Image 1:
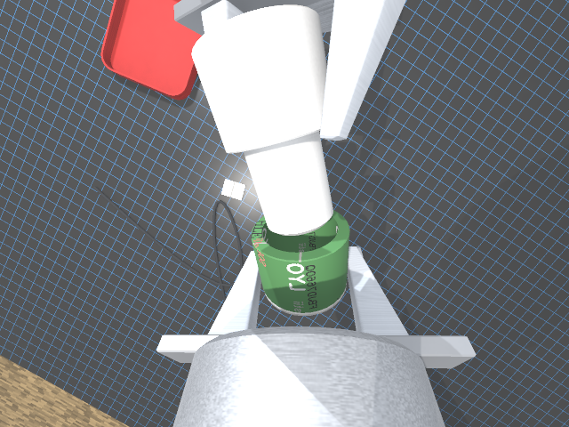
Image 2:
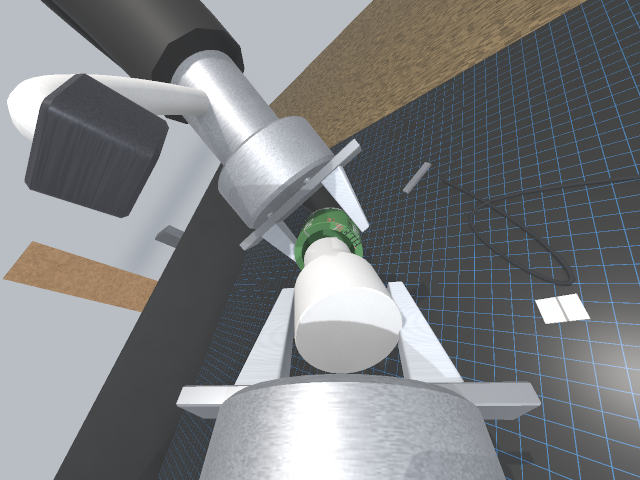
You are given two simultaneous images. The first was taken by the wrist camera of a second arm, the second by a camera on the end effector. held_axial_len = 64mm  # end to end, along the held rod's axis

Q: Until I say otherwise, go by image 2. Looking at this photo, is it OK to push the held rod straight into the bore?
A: Not yet. Tilt the held rod's tail end 10.4° to the left and 2.3° further from the camera, pivoting on its tip. Then guide it straight in.
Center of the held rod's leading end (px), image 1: [300, 220]
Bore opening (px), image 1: [299, 227]
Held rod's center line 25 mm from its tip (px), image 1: [286, 163]
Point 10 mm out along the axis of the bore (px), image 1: [297, 207]
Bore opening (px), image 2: [328, 254]
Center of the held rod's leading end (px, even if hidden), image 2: [327, 258]
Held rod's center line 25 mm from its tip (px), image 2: [333, 279]
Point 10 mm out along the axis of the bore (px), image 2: [327, 262]
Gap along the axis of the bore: 3 mm
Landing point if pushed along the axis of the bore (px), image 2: [327, 255]
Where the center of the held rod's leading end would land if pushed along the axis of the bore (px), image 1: [301, 226]
